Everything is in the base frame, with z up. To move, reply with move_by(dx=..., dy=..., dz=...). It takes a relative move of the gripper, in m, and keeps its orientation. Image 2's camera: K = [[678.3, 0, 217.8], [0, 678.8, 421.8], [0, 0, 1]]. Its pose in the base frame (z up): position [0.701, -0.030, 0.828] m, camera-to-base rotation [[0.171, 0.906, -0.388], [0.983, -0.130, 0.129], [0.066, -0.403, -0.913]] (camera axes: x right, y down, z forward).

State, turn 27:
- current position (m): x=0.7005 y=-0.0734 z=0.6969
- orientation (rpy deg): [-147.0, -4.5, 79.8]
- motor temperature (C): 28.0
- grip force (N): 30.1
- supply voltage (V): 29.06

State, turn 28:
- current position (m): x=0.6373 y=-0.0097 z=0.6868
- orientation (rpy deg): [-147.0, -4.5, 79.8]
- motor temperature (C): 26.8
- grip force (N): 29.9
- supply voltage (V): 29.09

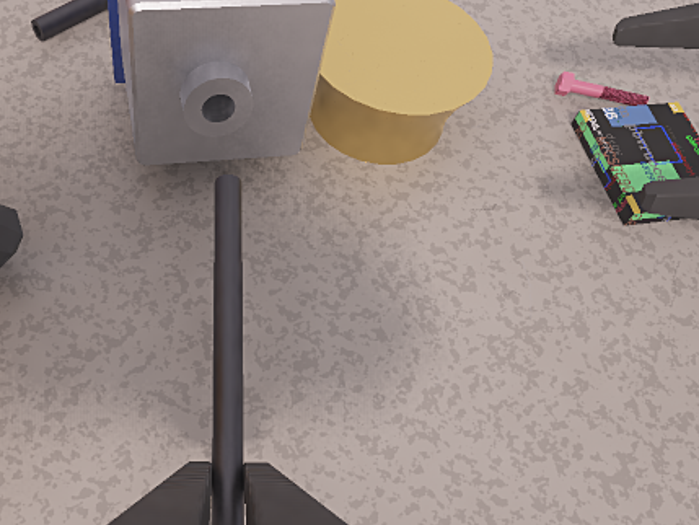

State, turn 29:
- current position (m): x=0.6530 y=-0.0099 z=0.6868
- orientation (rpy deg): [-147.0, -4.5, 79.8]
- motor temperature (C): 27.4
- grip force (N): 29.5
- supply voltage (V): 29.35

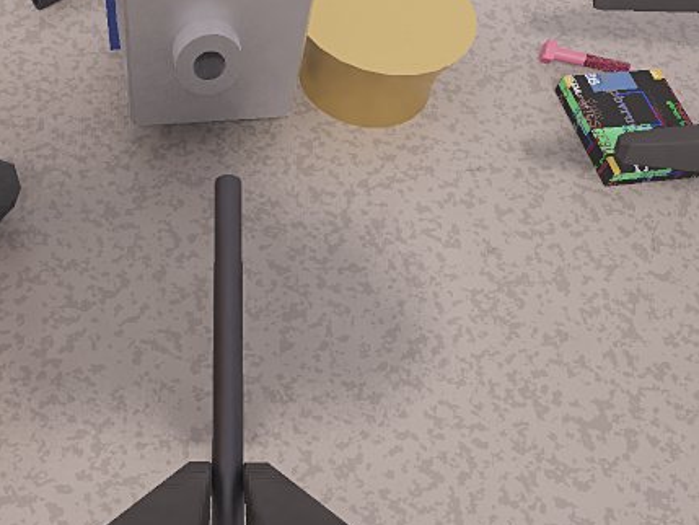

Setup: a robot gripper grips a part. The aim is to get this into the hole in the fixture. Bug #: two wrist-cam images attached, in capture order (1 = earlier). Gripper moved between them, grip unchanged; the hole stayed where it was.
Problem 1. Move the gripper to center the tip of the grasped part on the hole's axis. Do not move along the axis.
move_by(dx=0.0000, dy=0.0003, dz=0.0053)
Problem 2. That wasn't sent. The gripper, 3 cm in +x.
move_by(dx=0.0300, dy=0.0000, dz=0.0000)
